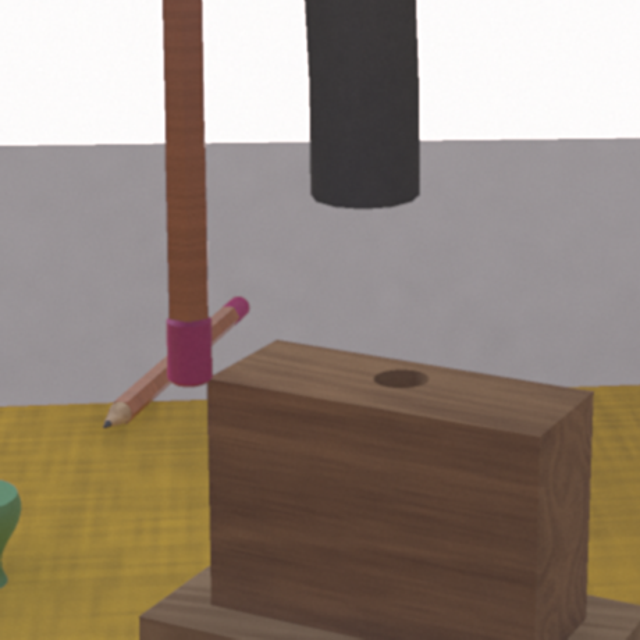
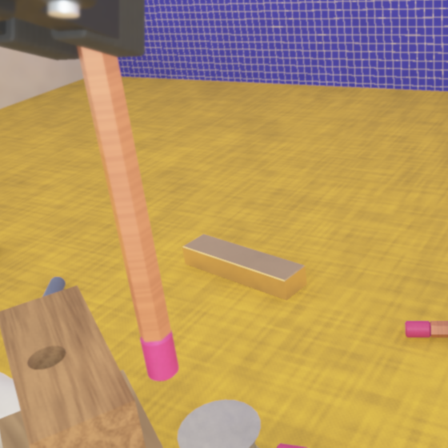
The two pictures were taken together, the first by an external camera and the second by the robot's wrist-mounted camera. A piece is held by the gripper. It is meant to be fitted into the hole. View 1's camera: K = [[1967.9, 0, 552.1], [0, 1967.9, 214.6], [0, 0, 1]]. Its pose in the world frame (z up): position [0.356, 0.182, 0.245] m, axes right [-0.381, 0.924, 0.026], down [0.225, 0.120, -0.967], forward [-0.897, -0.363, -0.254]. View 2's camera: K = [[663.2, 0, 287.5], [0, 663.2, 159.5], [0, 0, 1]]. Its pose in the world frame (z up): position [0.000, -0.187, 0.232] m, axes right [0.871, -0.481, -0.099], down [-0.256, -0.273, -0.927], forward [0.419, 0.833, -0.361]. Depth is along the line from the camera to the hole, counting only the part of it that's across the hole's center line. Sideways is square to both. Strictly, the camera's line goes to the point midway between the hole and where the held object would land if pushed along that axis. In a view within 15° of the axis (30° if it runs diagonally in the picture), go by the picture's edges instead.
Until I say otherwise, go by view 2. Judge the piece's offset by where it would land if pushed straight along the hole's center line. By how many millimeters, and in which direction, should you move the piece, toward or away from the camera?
30 mm away from the camera
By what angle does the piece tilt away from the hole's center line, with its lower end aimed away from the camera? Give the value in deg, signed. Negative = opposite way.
0
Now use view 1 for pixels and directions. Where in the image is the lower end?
(190, 381)
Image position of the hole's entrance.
(401, 378)
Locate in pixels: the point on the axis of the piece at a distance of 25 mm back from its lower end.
(187, 263)
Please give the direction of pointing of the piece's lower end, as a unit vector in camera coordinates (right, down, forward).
[-0.03, 0.97, 0.25]
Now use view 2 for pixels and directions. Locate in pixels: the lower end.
(163, 373)
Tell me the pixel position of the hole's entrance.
(46, 357)
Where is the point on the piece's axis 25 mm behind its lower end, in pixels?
(148, 299)
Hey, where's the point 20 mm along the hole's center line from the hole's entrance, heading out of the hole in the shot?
(31, 303)
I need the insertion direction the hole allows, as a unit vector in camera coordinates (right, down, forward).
[0.10, 0.93, 0.36]
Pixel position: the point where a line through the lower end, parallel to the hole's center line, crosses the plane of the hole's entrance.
(165, 381)
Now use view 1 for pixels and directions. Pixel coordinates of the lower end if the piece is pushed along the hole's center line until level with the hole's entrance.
(190, 395)
